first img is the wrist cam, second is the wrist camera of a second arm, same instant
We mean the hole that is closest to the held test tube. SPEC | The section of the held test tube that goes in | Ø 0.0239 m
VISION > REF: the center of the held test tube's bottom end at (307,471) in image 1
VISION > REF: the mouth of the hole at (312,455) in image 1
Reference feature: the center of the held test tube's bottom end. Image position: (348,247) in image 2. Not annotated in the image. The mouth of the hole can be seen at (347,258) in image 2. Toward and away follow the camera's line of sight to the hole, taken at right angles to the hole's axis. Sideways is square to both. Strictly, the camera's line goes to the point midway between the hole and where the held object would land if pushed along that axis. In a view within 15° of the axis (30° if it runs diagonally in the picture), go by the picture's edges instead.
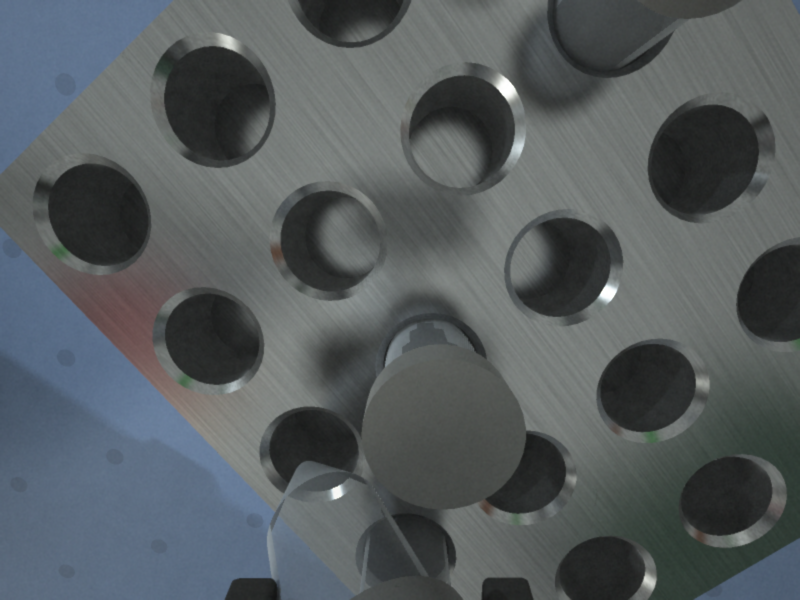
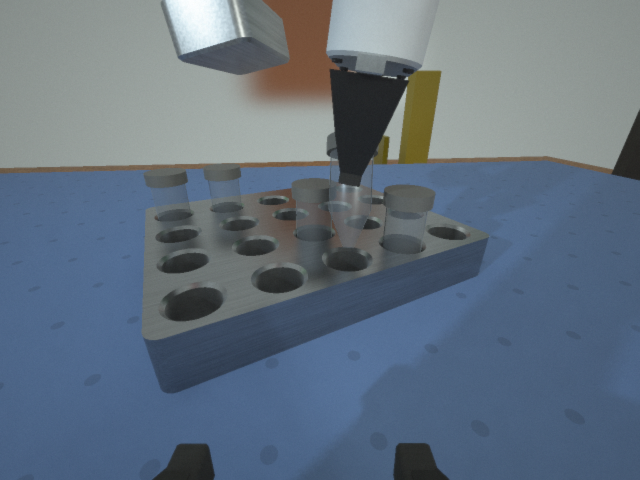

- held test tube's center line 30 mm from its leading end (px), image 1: (338,556)
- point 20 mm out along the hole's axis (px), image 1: (291,507)
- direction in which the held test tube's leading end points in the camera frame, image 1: [-0.41, -0.13, 0.90]
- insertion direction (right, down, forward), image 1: [0.02, -0.19, 0.98]
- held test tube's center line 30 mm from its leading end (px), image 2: (350,194)
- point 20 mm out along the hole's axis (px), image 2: (348,225)
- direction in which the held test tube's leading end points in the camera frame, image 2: [-0.04, 1.00, 0.01]
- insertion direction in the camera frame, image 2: [0.00, 0.90, 0.43]
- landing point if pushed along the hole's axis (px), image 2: (347,258)
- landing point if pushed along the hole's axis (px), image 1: (313,456)
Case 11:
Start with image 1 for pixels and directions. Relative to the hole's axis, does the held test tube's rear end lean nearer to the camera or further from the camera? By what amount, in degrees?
nearer, 12.3 degrees
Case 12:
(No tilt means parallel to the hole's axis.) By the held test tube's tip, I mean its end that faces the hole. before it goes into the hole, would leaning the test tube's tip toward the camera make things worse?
no
